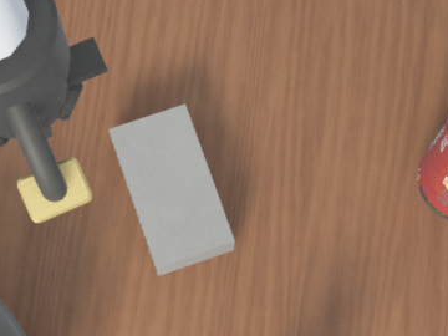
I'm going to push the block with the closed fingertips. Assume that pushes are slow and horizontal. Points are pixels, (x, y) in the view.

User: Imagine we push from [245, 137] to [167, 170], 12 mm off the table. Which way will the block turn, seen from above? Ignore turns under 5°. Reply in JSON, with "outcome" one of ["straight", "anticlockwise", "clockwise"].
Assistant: {"outcome": "anticlockwise"}

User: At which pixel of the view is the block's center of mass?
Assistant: [171, 190]

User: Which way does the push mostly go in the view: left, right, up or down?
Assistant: left
